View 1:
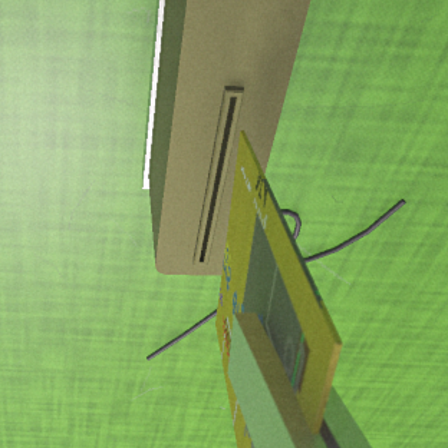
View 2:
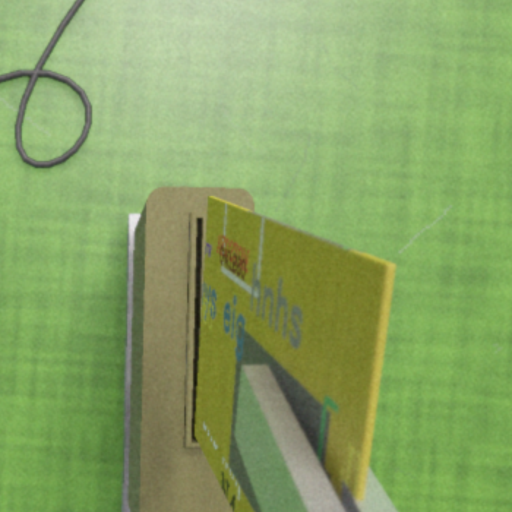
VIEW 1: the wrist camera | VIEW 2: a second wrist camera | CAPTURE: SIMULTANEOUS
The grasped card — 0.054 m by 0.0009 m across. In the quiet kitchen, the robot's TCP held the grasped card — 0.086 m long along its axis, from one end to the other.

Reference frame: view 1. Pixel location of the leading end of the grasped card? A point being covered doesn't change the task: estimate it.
(228, 235)

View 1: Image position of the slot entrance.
(215, 189)

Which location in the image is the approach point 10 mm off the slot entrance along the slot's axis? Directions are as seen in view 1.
(220, 213)

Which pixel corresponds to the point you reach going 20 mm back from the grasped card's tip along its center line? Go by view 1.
(238, 273)

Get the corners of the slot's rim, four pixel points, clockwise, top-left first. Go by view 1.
(230, 100), (236, 100), (204, 259), (199, 259)

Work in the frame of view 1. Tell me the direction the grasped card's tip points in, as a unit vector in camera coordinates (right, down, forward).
[0.05, -0.55, 0.84]

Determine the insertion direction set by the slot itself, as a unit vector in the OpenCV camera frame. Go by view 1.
[0.00, -0.76, 0.65]

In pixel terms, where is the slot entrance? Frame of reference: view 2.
(197, 330)

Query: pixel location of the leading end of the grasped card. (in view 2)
(202, 321)

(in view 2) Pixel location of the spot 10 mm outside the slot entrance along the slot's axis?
(203, 329)

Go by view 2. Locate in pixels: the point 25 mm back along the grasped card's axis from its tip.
(229, 352)

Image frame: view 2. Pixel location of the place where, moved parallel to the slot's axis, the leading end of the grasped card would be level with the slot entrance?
(191, 324)

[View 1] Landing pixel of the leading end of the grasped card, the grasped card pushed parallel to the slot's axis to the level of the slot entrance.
(220, 194)

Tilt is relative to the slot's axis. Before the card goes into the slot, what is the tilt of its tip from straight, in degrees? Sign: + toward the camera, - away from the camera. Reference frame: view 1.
-16.4°

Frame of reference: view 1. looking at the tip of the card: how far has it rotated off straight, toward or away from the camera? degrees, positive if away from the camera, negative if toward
+16.4°

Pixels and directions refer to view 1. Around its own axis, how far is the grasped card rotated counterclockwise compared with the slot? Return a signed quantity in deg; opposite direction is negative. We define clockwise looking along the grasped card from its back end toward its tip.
+1.1

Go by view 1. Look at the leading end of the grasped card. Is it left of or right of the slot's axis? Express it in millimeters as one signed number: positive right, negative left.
+1

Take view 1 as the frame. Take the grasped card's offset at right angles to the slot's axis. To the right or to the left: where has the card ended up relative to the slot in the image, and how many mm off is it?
To the right, 1 mm

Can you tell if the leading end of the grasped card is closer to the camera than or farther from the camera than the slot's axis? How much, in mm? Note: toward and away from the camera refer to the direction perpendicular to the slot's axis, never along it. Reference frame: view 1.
2 mm farther

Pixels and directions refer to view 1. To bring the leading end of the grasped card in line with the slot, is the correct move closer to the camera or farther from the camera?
closer

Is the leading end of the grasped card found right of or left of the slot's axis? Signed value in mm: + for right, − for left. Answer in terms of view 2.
-1
